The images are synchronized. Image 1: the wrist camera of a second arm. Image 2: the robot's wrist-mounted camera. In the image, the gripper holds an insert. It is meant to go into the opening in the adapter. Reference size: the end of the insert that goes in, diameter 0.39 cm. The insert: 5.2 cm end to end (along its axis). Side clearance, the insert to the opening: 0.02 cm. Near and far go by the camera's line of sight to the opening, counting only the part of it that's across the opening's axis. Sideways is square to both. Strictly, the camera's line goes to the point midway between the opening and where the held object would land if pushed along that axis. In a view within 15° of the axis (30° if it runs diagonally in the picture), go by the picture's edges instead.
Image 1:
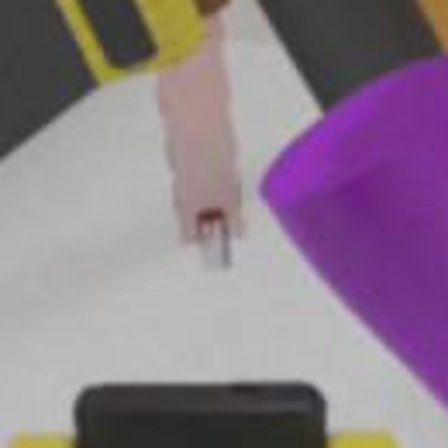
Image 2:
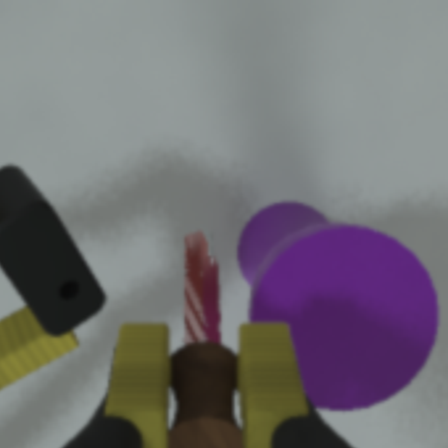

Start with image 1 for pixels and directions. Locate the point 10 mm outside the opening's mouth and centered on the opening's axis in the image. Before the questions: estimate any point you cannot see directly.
(245, 305)

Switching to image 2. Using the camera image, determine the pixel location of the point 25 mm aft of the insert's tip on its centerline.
(203, 325)

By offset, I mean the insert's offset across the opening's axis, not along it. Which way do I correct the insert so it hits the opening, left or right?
left

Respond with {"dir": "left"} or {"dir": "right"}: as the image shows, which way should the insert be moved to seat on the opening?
{"dir": "left"}

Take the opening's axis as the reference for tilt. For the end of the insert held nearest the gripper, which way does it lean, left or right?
left

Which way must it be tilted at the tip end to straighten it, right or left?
left

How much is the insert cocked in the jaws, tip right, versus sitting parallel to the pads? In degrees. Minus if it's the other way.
0

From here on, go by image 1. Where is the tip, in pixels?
(217, 265)

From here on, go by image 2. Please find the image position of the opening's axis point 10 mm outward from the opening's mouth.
(89, 317)

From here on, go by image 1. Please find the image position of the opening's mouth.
(245, 389)

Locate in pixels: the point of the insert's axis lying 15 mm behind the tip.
(203, 165)

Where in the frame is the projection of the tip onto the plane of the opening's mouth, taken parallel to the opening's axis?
(217, 353)

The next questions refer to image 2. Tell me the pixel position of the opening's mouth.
(69, 290)

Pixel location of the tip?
(201, 236)

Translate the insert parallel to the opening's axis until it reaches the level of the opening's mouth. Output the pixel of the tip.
(172, 207)

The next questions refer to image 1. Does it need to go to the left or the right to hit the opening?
right

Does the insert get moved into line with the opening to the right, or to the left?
right
